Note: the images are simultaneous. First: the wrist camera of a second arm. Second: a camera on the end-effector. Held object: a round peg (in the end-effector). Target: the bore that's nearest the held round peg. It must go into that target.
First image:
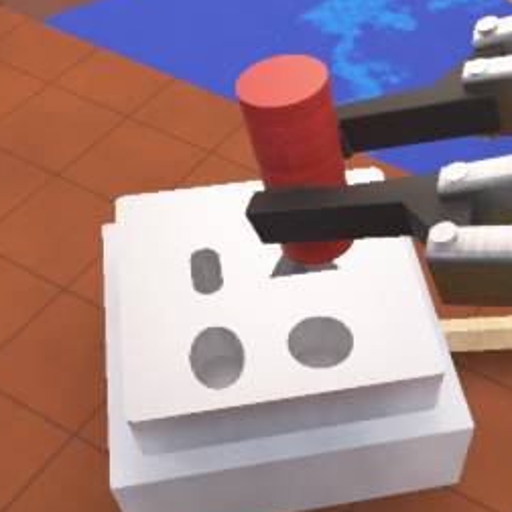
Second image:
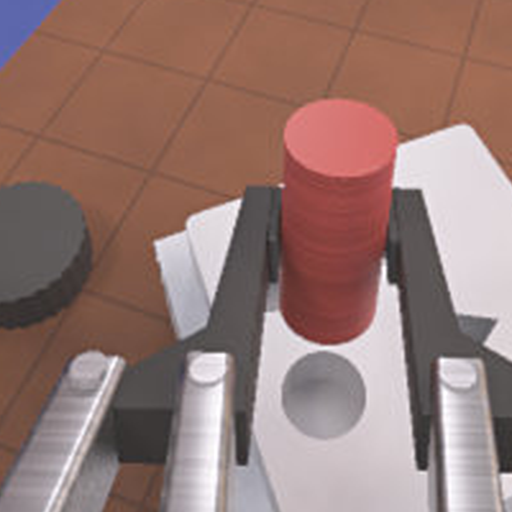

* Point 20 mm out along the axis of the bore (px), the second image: x=325, y=350
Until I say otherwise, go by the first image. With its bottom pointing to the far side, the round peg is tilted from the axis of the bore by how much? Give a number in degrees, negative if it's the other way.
-4.3
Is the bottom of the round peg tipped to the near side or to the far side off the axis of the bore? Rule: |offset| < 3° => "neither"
Near side
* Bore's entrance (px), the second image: x=323, y=393
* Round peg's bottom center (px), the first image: x=317, y=237
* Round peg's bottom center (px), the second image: x=327, y=301
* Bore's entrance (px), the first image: x=320, y=341
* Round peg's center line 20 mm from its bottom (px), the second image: x=333, y=224
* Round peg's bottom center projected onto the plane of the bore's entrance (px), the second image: x=323, y=393
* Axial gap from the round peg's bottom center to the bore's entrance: 40 mm
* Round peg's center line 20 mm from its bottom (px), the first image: x=301, y=166
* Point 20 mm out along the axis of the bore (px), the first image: x=319, y=293
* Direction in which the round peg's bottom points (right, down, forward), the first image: [0.12, 0.62, 0.77]
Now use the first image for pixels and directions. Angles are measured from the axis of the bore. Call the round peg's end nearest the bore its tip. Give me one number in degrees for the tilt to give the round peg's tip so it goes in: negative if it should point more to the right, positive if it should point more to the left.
+9.0°
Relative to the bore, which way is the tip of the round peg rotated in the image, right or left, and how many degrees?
Right, 9.0 degrees
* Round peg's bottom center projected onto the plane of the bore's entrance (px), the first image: x=320, y=341
